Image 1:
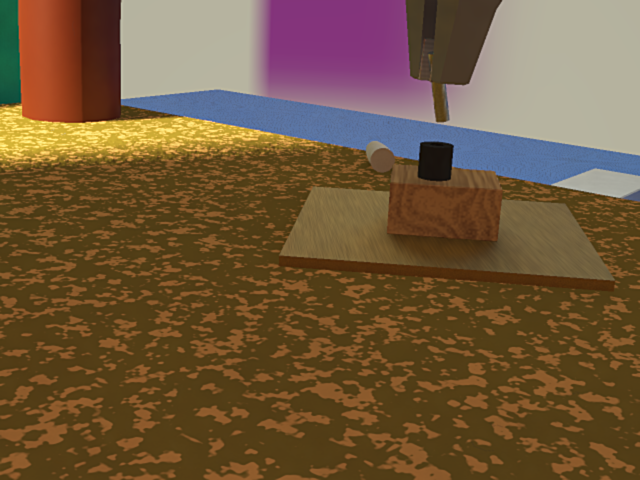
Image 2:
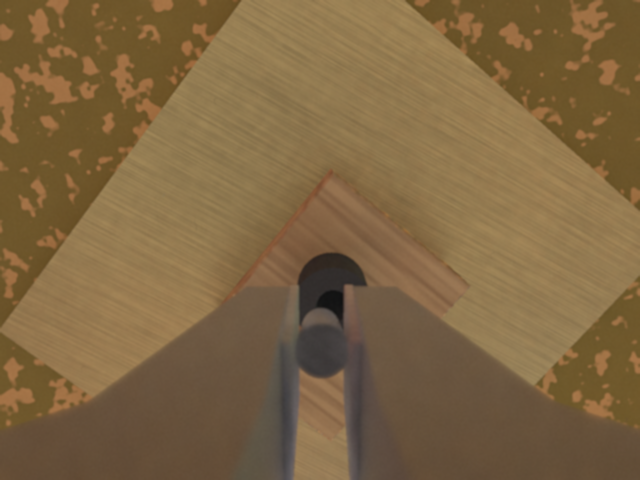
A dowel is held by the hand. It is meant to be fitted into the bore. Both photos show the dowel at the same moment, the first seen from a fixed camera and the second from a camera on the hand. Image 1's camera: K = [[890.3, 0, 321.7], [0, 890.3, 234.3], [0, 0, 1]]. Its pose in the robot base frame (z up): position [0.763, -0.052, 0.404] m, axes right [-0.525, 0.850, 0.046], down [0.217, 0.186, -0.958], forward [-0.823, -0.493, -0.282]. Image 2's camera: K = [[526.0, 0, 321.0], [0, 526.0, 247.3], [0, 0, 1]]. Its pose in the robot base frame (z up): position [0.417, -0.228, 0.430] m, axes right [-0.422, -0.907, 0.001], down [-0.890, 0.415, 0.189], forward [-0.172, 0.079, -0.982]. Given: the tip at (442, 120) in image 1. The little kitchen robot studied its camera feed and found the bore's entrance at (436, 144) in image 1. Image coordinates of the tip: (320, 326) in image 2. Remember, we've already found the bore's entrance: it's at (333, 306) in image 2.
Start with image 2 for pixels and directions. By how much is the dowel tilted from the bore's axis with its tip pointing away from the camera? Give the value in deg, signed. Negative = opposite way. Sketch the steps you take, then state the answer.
If it were straight, the dowel would be seen about 19° from end-on
It's seen about 5° from end-on
Its back end leans 19 - 5 = 14° nearer to the camera, so its tip points further from the camera
Answer: 14
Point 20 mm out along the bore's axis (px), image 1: (440, 101)
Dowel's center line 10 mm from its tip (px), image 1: (440, 99)
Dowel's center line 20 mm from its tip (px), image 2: (321, 339)
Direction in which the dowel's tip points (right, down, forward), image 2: [-0.01, 0.06, 1.00]
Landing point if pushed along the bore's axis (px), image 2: (320, 306)
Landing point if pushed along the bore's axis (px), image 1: (440, 145)
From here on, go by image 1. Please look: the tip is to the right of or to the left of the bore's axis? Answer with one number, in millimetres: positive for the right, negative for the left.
1.7
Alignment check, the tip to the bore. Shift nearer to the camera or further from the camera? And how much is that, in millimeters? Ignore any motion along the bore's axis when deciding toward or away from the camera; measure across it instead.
Further, 1.8 mm
